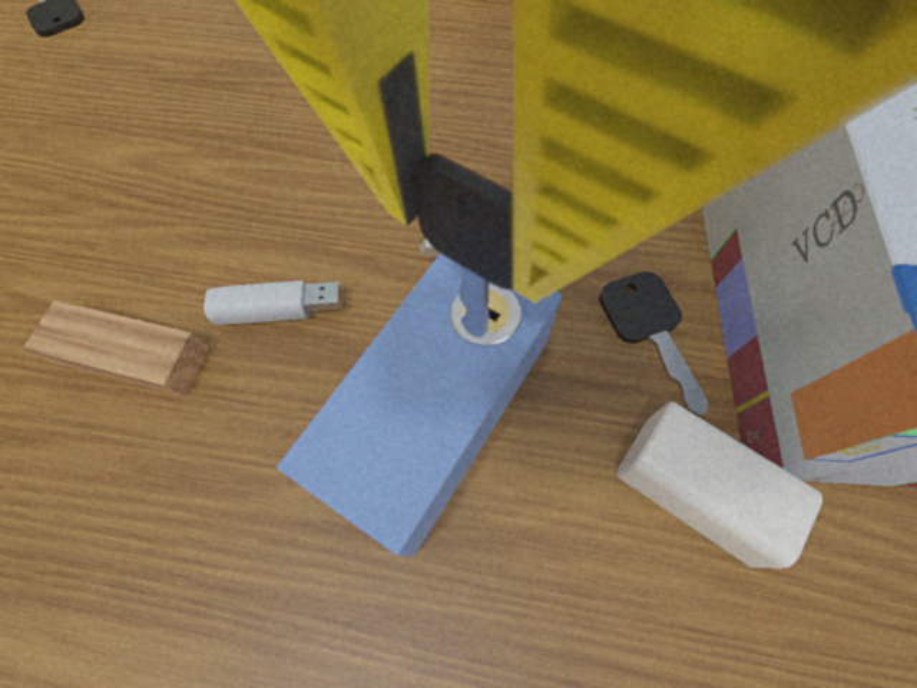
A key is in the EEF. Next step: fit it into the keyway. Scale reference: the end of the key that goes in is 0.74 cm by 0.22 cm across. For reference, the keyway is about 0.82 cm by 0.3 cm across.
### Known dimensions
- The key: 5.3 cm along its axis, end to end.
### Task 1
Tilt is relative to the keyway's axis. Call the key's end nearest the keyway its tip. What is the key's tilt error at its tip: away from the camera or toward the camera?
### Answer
The tip is off by 2° toward the camera.
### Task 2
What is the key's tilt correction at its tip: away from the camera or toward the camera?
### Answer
The tip needs 2° away from the camera.
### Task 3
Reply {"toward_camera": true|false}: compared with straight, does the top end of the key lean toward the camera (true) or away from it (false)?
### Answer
{"toward_camera": false}
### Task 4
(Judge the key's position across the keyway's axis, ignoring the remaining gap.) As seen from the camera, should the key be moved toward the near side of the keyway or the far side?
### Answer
far
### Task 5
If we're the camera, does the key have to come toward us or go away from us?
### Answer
away from us
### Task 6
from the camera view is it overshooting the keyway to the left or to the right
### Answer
to the left
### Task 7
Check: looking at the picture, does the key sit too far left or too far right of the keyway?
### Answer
Too far left
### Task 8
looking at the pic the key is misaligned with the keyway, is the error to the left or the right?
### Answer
to the left
